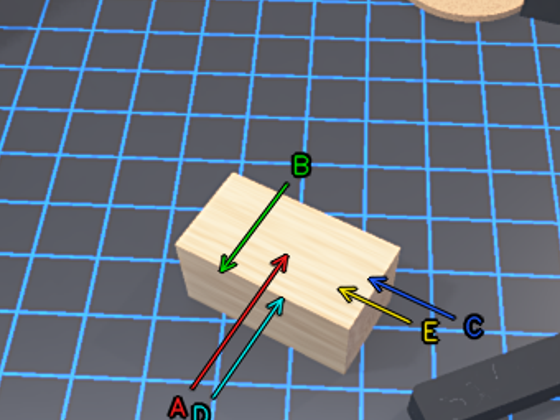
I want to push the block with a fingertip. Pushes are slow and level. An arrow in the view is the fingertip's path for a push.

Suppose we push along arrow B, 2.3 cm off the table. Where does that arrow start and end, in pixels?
From (286, 184) to (221, 270)

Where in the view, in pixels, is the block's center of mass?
(288, 273)

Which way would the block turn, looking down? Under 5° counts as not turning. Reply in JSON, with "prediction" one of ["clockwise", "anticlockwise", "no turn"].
{"prediction": "anticlockwise"}
